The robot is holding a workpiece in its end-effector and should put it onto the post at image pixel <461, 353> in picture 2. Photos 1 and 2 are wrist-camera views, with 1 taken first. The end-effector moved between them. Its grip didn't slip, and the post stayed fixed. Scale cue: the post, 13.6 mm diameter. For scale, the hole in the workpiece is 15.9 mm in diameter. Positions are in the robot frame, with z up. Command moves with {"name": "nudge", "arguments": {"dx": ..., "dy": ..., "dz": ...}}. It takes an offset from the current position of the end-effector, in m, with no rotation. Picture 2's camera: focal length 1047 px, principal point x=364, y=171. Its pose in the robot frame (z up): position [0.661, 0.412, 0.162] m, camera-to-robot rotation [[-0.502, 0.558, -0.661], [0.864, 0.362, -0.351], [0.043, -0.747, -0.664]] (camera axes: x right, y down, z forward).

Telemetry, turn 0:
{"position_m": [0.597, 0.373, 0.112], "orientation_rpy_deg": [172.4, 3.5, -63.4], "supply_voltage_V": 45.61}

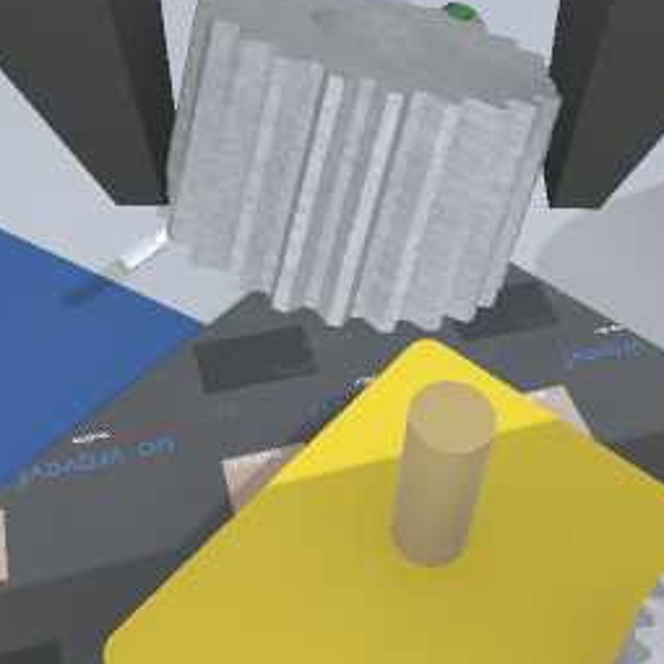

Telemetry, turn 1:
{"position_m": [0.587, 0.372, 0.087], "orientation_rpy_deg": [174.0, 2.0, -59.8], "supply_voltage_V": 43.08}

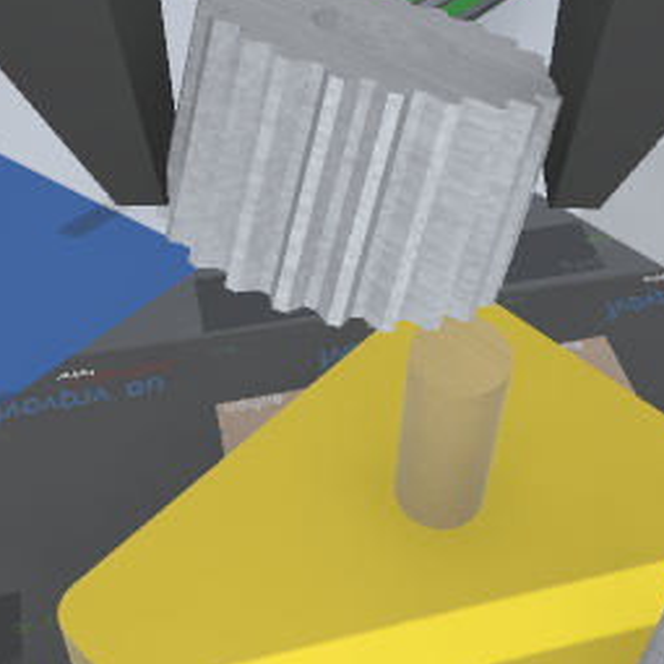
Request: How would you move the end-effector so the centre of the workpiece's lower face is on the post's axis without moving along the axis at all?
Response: {"name": "nudge", "arguments": {"dx": -0.012, "dy": 0.013, "dz": 0.000}}
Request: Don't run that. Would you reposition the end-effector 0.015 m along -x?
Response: {"name": "nudge", "arguments": {"dx": -0.015, "dy": 0.000, "dz": 0.000}}
